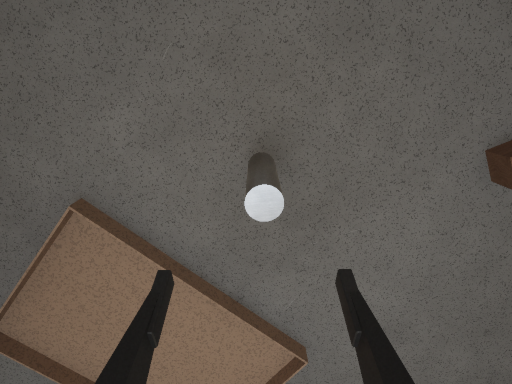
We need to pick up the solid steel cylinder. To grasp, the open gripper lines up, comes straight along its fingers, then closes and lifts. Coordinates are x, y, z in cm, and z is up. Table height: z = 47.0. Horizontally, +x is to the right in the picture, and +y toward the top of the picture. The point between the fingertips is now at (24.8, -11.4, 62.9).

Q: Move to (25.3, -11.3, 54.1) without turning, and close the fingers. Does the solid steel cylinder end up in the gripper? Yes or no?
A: No

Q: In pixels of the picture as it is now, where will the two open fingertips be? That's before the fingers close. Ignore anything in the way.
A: (209, 207) and (314, 207)

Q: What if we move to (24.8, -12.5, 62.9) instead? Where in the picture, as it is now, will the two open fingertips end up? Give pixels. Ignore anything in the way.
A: (175, 295) and (334, 294)

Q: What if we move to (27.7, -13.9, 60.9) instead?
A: (236, 293) and (374, 292)

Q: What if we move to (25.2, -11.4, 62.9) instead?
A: (180, 277) and (343, 276)

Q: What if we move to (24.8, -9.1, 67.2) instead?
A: (135, 290) and (373, 289)
